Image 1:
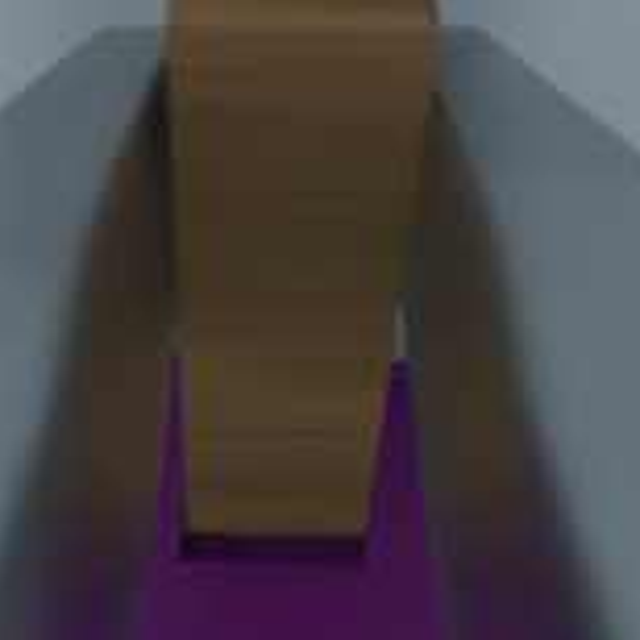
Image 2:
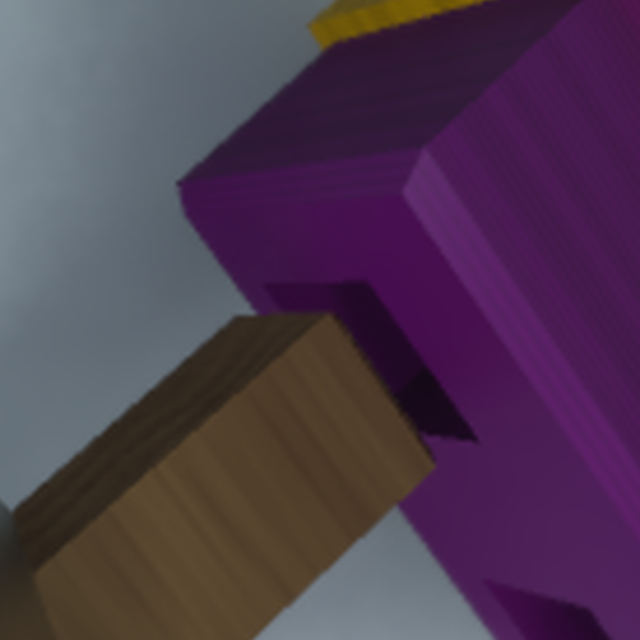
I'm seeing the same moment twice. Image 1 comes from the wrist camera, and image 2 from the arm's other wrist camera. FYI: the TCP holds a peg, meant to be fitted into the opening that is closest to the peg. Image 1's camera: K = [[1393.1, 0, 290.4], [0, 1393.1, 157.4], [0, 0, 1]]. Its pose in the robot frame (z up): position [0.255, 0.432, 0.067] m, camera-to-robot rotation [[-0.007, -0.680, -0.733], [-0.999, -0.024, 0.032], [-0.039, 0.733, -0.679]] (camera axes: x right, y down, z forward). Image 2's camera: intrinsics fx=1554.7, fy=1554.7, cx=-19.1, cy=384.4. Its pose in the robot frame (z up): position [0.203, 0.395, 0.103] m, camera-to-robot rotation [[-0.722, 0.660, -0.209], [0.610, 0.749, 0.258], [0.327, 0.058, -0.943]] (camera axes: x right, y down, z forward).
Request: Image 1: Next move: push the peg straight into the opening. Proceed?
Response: Not yet. Roll the peg 2 degrees clockwise, as seen from its tail end. Then slide it straight in.
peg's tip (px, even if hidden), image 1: x=276, y=460
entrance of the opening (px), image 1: x=276, y=481
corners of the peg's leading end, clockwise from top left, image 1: x=204, y=395, x=349, y=398, x=353, y=530, x=198, y=528
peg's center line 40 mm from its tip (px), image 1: x=296, y=66
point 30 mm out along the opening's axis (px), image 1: x=272, y=221
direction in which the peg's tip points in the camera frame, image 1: [-0.03, 0.68, 0.73]
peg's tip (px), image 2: x=339, y=381
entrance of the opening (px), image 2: x=366, y=359
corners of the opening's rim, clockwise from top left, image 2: x=260, y=282, x=368, y=281, x=481, y=443, x=364, y=425
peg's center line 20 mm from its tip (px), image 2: x=119, y=579
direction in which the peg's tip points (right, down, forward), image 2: [0.75, -0.63, 0.22]
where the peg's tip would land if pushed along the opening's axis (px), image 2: x=362, y=358
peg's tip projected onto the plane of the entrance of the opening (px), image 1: x=276, y=476
